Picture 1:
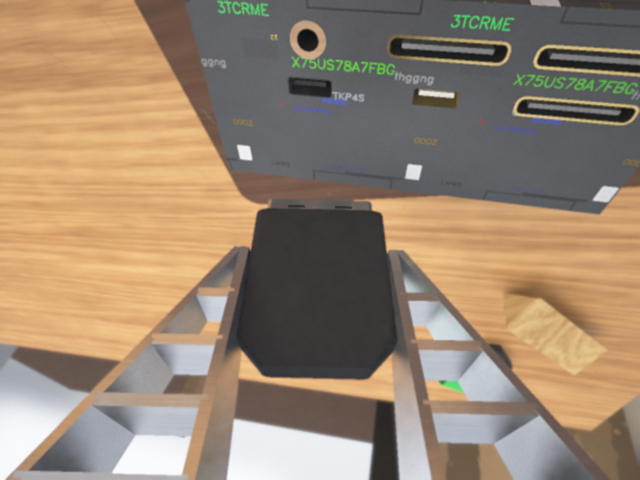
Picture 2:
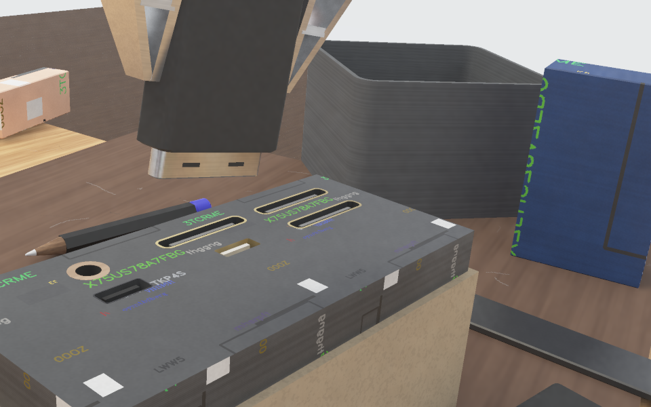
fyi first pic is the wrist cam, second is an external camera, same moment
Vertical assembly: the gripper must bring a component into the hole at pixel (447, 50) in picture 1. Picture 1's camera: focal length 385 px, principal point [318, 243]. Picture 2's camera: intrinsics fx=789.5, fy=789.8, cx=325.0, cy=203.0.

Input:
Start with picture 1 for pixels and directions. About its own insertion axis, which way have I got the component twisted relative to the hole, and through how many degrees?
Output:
Clockwise, through 2 degrees.

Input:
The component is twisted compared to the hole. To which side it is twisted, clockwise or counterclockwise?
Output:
Clockwise

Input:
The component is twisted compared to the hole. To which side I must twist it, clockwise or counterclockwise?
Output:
Counterclockwise

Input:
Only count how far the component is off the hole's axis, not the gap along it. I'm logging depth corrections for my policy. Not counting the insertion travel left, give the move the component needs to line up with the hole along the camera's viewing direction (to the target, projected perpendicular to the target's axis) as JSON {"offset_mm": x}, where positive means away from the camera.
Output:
{"offset_mm": -31}

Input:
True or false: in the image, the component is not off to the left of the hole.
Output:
False

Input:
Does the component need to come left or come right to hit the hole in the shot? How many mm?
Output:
Right, 26 mm

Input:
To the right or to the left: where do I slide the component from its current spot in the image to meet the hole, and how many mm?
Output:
To the right, 26 mm

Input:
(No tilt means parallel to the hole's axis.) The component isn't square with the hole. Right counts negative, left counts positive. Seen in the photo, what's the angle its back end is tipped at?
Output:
-10°

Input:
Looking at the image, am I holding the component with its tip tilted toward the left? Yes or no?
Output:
Yes
